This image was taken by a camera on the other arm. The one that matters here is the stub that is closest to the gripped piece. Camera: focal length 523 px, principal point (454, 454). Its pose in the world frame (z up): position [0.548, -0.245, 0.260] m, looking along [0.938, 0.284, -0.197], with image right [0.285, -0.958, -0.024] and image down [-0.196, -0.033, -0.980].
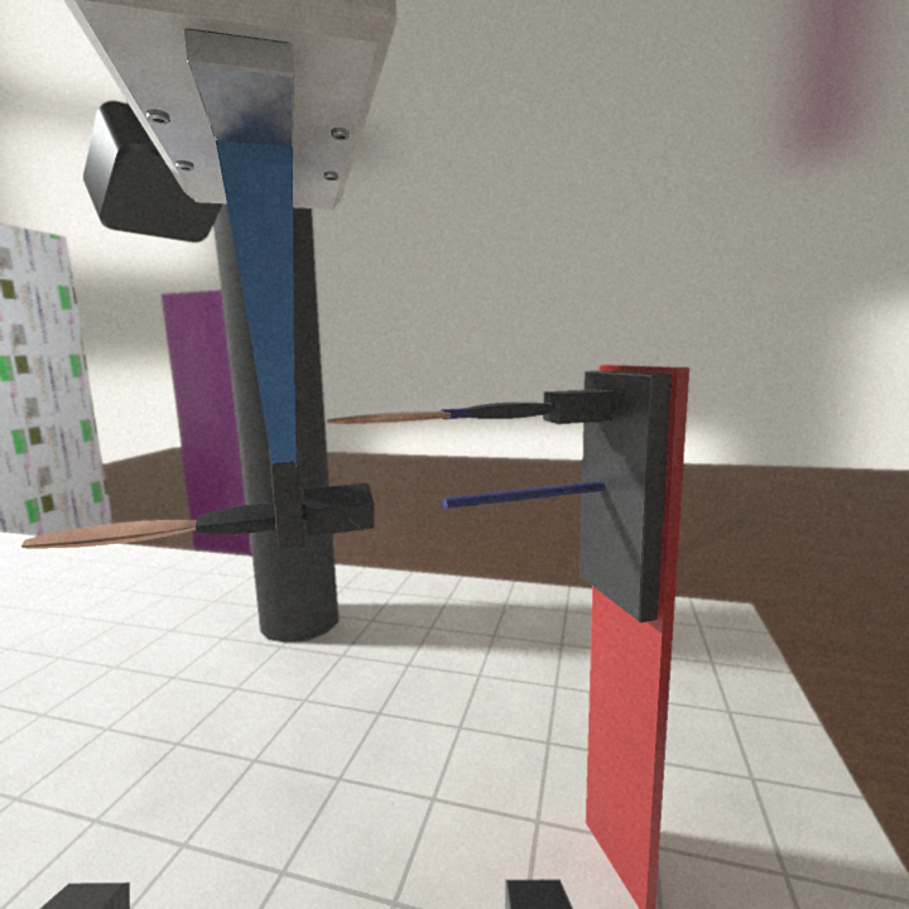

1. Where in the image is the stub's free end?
(445, 503)
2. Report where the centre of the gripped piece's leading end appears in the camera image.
(371, 505)
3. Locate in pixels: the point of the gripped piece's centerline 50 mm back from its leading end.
(212, 522)
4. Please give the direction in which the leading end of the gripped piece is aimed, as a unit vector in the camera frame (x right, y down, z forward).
[0.96, -0.08, 0.28]
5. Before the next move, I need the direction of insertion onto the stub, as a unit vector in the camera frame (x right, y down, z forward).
[0.96, -0.08, 0.28]
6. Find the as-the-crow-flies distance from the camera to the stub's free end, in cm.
18.3 cm
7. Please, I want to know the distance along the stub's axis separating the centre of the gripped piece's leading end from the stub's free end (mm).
25.1 mm
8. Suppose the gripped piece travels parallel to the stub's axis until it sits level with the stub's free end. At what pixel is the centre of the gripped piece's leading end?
(442, 497)
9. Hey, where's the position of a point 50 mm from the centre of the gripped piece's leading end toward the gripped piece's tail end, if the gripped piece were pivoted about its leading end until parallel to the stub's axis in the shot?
(212, 522)
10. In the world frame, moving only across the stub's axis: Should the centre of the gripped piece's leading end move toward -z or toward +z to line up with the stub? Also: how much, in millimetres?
-z, 1.2 mm
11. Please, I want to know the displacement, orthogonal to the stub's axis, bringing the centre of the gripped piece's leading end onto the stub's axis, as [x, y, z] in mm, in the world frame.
[-3.0, -2.0, -1.2]
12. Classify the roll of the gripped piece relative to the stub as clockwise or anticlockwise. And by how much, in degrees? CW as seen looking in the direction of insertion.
Clockwise, 21°
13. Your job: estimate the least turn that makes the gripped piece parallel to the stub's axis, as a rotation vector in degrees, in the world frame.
[0, 0, 0]
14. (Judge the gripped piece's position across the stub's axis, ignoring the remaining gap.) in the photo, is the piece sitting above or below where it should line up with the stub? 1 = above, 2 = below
1
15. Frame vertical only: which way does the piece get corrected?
Toward the bottom
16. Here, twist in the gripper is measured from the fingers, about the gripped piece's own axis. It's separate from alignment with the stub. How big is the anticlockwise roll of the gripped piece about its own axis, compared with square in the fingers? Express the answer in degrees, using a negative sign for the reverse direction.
-21
